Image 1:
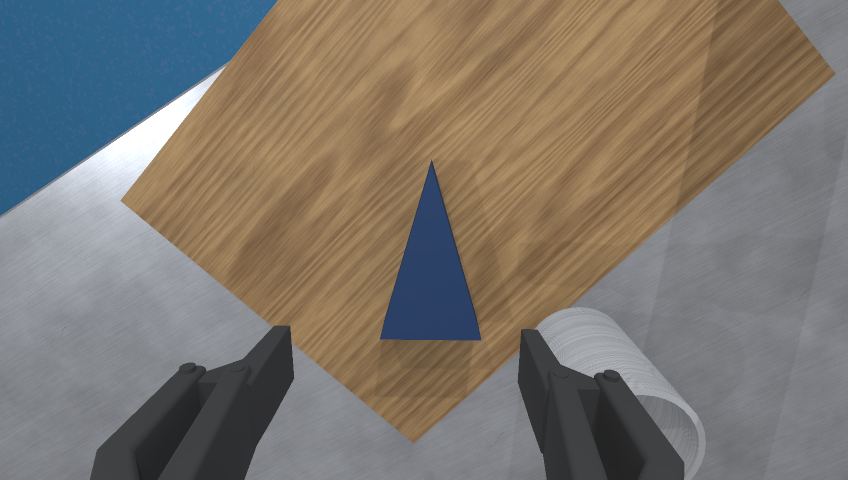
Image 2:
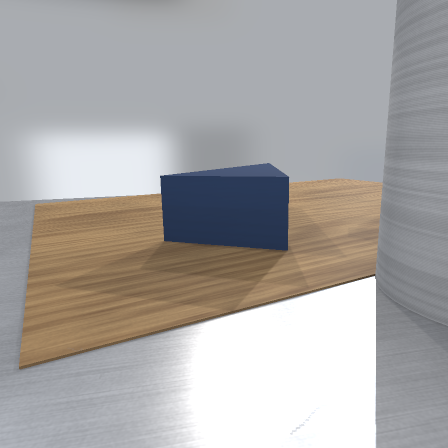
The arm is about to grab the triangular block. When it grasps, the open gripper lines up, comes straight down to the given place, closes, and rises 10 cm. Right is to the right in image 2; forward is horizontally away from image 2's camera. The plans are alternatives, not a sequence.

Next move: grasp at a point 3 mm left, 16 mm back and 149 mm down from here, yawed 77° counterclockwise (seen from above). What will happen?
A finger hits the triangular block on the way in.

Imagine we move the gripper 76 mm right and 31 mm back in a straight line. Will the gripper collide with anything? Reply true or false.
false

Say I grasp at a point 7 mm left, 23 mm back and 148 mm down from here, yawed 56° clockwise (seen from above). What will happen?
A finger hits the triangular block on the way in.

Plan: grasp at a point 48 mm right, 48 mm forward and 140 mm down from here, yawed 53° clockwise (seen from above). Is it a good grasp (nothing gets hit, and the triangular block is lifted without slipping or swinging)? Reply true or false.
false

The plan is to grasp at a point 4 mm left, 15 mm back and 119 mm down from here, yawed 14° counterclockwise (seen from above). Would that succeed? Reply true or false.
false

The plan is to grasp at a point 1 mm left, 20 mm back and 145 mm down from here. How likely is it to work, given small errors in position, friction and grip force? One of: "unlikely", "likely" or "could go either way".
likely
